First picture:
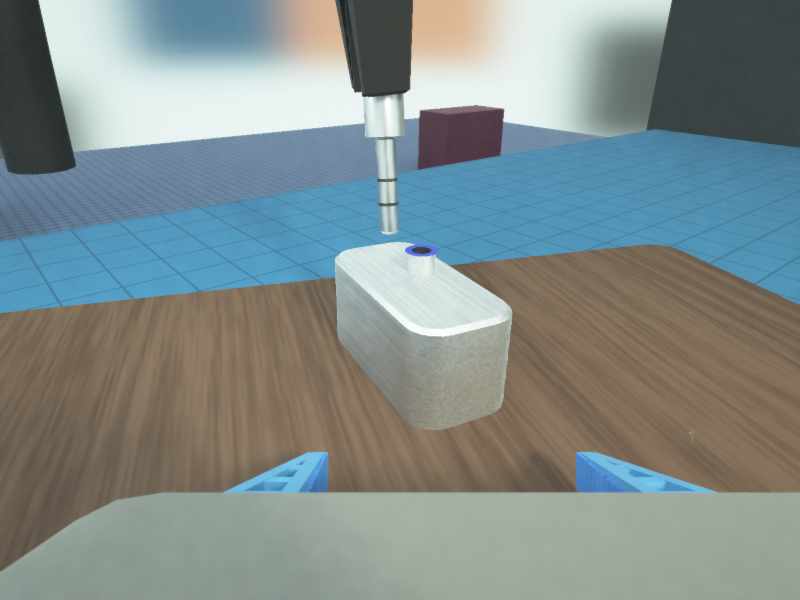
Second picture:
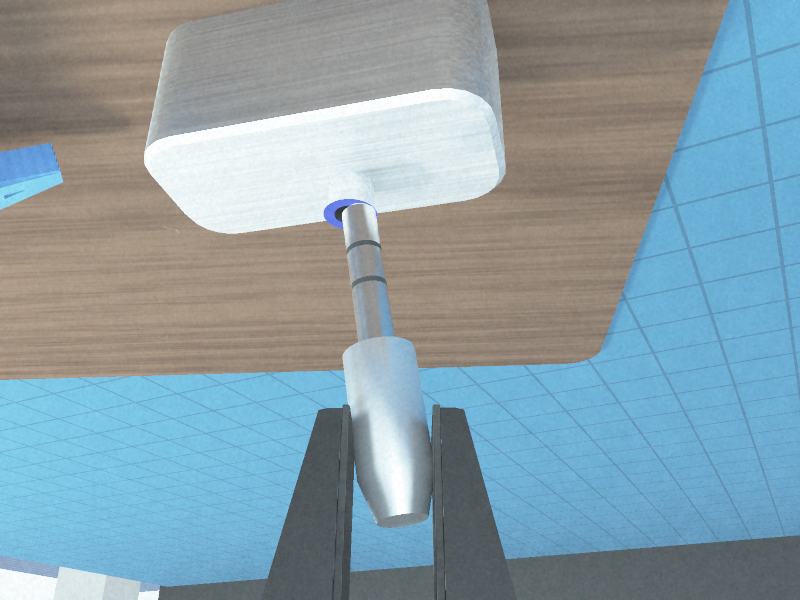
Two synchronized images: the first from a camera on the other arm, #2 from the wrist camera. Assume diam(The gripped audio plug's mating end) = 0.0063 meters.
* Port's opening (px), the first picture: (421, 250)
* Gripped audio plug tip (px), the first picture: (389, 233)
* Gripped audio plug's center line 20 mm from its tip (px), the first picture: (386, 169)
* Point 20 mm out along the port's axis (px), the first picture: (423, 190)
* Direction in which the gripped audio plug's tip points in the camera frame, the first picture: [0.04, 0.95, 0.30]
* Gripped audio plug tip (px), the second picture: (358, 209)
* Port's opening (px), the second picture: (350, 214)
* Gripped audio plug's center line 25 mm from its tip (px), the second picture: (374, 327)
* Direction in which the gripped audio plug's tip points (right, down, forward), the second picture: [-0.14, -0.86, 0.49]
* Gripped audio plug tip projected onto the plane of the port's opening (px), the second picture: (358, 184)
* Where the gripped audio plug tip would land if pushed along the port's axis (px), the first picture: (389, 250)
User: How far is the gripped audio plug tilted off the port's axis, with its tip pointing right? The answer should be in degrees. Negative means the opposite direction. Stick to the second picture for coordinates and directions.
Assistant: -8
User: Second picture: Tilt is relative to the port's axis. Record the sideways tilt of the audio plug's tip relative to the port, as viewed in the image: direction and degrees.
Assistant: Left, 8°
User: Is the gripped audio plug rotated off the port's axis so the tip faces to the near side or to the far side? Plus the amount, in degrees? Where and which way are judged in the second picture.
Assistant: 2 deg to the far side
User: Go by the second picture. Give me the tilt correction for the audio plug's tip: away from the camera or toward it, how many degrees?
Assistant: Toward the camera, 2°
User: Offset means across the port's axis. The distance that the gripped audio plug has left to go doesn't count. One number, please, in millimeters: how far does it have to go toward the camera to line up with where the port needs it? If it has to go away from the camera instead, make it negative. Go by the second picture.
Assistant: -10.4 mm
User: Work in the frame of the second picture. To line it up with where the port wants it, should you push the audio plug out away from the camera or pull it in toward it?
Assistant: Push out
